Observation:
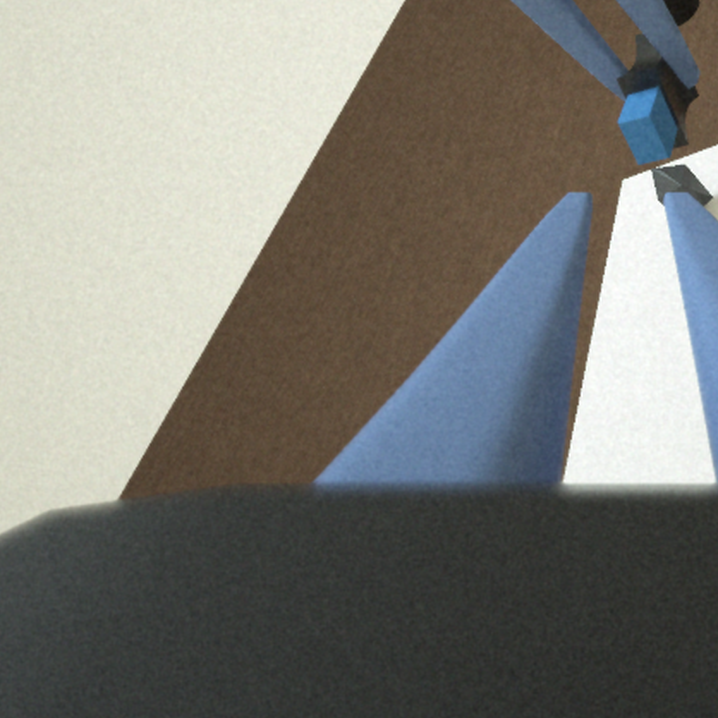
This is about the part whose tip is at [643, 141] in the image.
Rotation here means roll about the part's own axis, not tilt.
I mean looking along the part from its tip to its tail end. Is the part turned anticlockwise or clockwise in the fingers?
clockwise

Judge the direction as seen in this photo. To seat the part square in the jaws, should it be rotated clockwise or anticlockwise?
anticlockwise

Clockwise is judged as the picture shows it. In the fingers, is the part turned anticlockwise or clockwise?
clockwise
